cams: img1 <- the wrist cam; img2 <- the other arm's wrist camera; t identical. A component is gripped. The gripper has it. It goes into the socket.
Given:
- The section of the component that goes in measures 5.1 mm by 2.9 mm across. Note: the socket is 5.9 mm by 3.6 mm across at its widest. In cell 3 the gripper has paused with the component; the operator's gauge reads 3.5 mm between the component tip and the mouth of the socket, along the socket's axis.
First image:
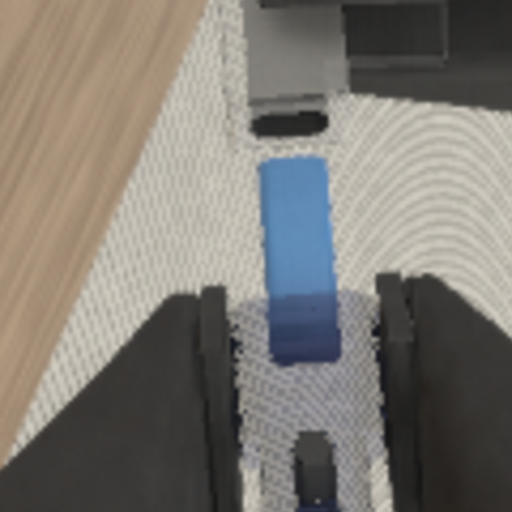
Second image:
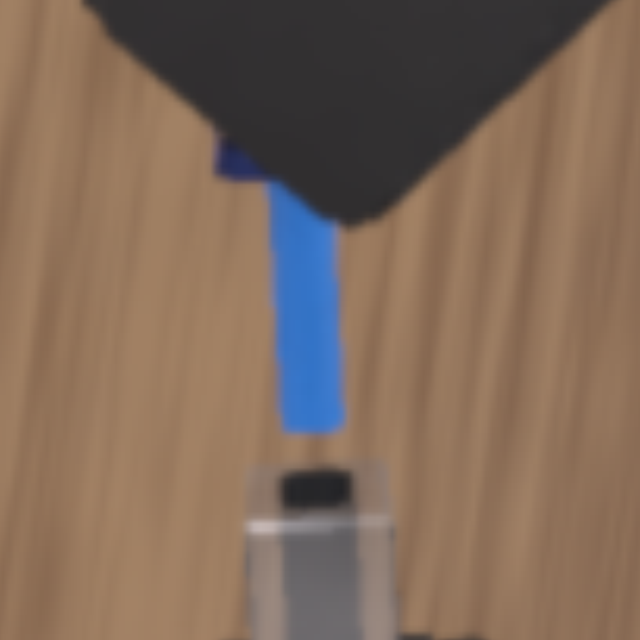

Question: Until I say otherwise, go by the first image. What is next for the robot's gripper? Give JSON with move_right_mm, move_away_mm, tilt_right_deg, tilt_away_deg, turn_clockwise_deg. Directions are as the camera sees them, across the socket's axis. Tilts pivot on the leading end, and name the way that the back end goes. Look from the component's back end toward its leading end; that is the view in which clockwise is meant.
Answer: {"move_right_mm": 0.0, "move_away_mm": 0.0, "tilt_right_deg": 0, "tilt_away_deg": 0, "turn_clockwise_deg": 0}
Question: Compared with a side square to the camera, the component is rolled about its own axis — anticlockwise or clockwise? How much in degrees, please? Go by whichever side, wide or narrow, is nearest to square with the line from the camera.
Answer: Unclear from this view: probably between 10 deg clockwise and 18 deg anticlockwise. A closer look or another angle would help.
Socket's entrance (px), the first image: [289, 125]
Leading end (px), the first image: [292, 166]
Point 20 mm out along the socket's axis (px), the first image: [307, 367]
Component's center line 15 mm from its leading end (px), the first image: [305, 348]
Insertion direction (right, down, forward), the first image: [-0.03, -0.91, 0.42]
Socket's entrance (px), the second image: [316, 488]
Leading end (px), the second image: [312, 417]
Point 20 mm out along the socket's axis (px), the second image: [293, 66]
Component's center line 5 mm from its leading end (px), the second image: [307, 314]
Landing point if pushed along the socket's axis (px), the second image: [316, 488]
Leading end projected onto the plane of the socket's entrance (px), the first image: [289, 125]
